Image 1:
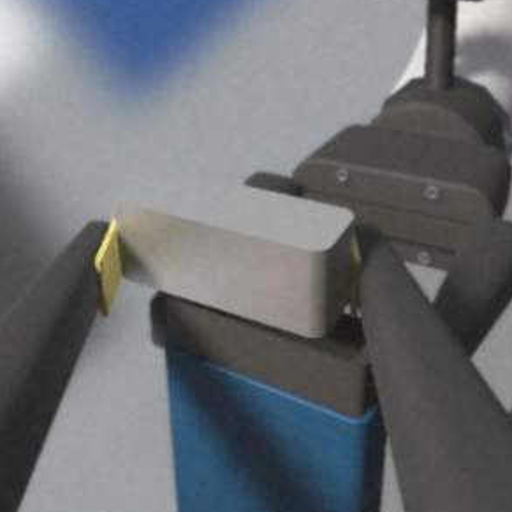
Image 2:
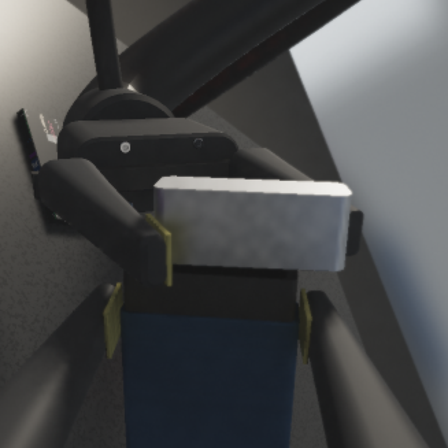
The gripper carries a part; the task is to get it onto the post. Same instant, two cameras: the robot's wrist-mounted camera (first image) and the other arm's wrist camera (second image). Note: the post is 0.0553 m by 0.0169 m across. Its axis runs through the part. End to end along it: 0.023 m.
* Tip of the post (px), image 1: [273, 311]
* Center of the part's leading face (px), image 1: [232, 285]
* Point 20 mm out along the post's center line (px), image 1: [273, 241]
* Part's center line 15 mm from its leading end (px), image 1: [229, 234]
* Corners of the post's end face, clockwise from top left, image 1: [162, 297], [200, 265], [392, 327], [365, 369]
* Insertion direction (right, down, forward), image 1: [0.00, 0.92, 0.40]
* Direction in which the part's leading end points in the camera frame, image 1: [0.02, 0.90, 0.43]
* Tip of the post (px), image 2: [211, 265]
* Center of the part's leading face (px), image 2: [249, 257]
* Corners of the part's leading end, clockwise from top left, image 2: [164, 244], [336, 252], [345, 272], [152, 263]
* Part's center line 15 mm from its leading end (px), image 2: [251, 212]
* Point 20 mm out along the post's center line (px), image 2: [213, 205]
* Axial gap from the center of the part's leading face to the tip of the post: 4 mm
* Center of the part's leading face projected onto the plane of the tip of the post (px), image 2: [249, 268]
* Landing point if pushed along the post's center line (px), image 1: [232, 297]

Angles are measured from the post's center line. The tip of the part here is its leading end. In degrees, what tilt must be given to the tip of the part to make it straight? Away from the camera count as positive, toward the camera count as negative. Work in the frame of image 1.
-1.8°

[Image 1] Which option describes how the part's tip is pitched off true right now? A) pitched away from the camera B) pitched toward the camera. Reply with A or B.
A

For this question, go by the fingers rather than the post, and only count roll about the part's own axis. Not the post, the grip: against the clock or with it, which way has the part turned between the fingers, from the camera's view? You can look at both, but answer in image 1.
with

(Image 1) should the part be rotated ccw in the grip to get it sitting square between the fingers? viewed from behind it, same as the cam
yes

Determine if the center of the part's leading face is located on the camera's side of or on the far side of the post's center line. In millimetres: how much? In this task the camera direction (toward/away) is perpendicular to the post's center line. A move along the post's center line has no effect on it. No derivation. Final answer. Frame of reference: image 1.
6 mm to the far side

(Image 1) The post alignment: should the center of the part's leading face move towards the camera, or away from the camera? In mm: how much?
6 mm towards

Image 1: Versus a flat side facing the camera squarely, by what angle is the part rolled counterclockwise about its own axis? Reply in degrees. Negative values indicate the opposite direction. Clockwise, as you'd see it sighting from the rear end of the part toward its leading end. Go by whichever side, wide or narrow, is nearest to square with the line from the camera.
-31.6

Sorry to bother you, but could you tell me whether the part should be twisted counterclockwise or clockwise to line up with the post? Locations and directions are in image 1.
Clockwise

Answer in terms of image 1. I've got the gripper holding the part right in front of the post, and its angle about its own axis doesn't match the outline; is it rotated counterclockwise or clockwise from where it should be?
It's rotated 2.3° counterclockwise from where it should be.

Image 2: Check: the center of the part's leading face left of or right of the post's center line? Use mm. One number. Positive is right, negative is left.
12
